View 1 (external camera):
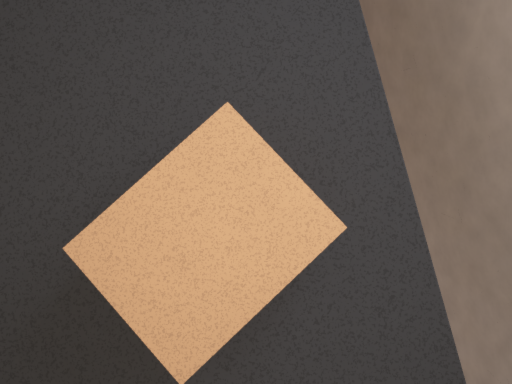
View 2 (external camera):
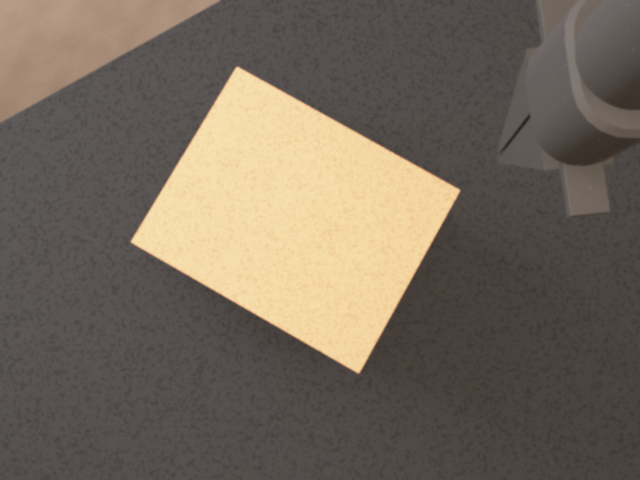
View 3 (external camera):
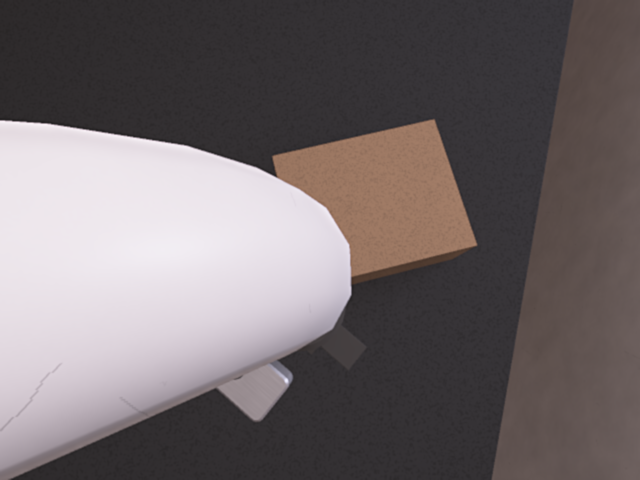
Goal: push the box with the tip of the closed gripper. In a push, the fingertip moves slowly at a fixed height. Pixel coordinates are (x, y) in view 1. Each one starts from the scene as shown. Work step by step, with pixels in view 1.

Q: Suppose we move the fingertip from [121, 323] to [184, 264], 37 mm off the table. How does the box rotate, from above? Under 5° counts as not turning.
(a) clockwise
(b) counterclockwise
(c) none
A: Center of mass: [210, 238]
Looking along the push, its line passes 1 mm right of the center of mass.
That leaves almost no lever to turn it.
Answer: c

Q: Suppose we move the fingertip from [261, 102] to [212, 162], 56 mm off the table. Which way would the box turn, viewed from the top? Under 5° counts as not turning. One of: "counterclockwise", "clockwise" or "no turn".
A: Center of mass: [210, 238]
Looking along the push, its line passes 44 mm right of the center of mass.
Pushing on the right turns it counterclockwise.
Answer: counterclockwise

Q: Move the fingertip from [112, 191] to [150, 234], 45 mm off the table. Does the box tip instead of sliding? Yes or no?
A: Center of mass: [210, 238]
The push is 45 mm up, and the edge of the base is 85 mm past the center of mass.
Tipping takes table friction over about 1.9, and most tables have less.
Answer: No

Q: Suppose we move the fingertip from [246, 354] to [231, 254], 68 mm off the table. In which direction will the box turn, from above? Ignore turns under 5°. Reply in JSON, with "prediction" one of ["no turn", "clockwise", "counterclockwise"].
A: Center of mass: [210, 238]
Looking along the push, its line passes 20 mm right of the center of mass.
Pushing on the right turns it counterclockwise.
Answer: {"prediction": "counterclockwise"}

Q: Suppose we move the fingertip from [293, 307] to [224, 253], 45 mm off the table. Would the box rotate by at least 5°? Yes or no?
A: Center of mass: [210, 238]
Looking along the push, its line passes 2 mm left of the center of mass.
That leaves almost no lever to turn it.
Answer: No
